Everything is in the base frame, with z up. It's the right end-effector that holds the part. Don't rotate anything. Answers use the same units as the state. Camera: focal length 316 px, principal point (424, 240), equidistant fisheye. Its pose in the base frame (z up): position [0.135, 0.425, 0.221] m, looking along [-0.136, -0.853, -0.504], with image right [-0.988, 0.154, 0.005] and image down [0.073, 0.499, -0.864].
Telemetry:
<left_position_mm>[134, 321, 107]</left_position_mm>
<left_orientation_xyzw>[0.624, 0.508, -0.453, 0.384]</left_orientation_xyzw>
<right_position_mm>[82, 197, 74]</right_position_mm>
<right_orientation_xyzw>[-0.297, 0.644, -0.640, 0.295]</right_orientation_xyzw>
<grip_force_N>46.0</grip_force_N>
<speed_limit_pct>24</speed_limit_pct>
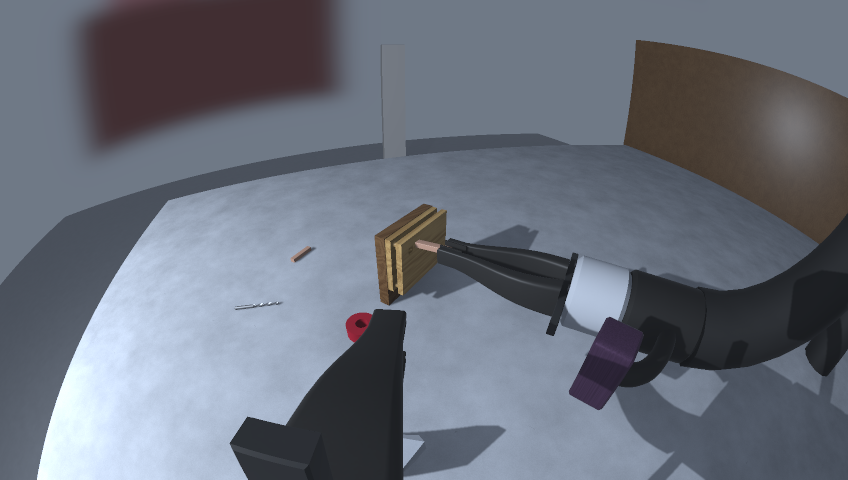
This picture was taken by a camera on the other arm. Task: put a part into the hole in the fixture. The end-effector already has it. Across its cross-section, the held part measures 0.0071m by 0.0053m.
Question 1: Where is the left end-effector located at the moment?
[134, 321, 107]

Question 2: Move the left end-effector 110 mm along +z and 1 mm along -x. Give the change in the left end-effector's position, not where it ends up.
[-1, 0, 110]

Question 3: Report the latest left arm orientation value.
[0.624, 0.508, -0.453, 0.384]
